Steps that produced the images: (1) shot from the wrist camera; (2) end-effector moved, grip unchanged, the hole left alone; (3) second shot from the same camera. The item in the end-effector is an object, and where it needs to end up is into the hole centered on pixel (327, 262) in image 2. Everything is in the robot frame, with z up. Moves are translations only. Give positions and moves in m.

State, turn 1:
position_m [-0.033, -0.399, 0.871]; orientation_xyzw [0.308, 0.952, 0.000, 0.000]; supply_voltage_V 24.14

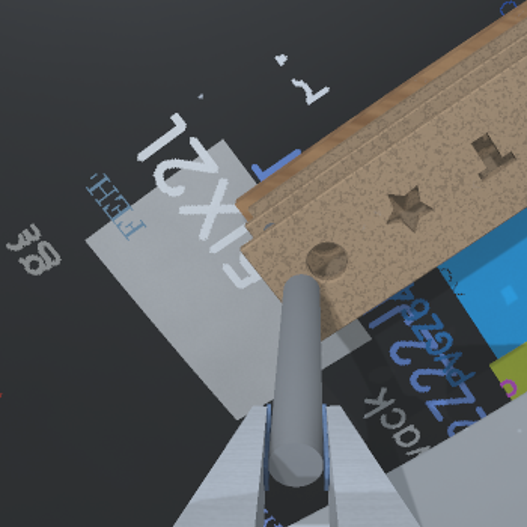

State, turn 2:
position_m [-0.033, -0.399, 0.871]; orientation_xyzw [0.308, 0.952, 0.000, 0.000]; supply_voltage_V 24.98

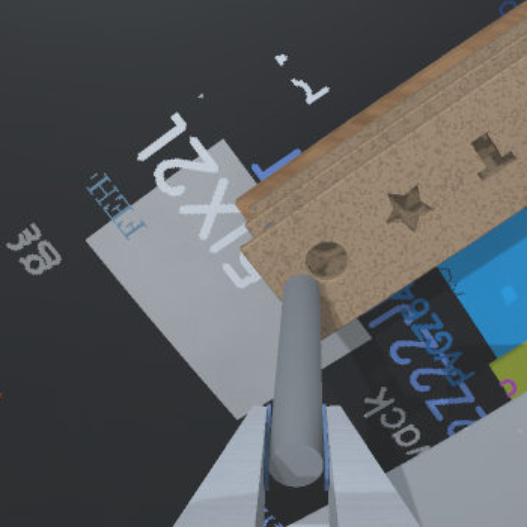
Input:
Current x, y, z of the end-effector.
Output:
[-0.033, -0.399, 0.871]
